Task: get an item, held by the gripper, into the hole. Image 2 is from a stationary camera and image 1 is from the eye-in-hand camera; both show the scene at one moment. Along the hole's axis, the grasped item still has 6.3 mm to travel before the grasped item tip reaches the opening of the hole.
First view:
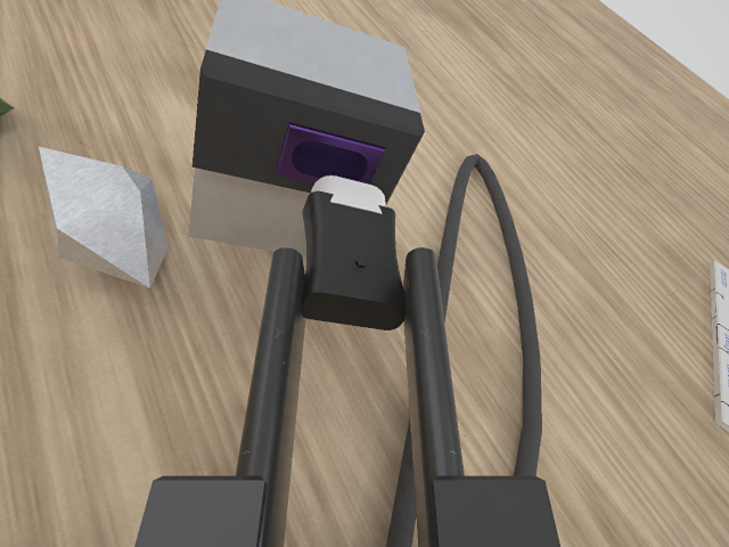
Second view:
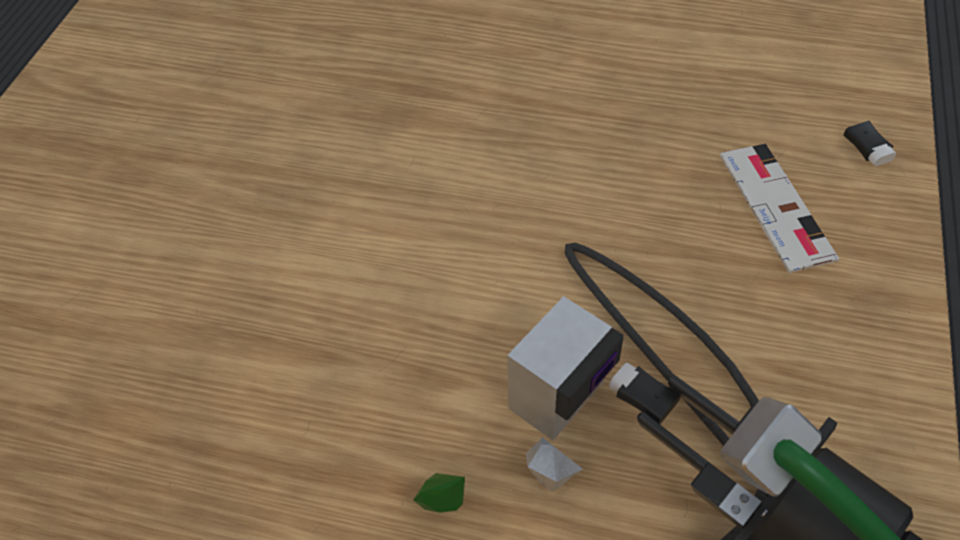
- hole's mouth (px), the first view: (330,163)
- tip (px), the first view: (348,194)
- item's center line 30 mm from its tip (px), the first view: (353,281)
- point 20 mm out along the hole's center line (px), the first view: (331,215)
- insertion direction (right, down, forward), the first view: [-0.06, -0.78, 0.62]
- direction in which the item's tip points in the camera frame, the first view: [-0.06, -0.78, 0.62]
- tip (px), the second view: (617,375)
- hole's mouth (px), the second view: (604,372)
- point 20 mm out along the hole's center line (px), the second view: (631,390)
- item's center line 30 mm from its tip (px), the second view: (658,401)
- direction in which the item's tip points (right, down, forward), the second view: [-0.76, -0.50, 0.41]
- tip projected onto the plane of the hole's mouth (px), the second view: (609,369)
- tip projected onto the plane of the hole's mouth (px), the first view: (347,179)
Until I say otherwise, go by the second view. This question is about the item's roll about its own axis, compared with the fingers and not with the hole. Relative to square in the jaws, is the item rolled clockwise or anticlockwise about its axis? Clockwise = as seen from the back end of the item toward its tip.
clockwise
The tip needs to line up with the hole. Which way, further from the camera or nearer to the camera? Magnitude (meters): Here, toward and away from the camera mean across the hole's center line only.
nearer, 0.007 m
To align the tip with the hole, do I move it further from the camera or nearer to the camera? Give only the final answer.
nearer
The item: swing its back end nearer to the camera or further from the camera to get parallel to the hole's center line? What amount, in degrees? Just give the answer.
0.0°
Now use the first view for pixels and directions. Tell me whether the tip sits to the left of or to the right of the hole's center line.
right
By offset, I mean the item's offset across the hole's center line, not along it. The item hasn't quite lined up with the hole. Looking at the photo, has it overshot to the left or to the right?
It has overshot to the right.
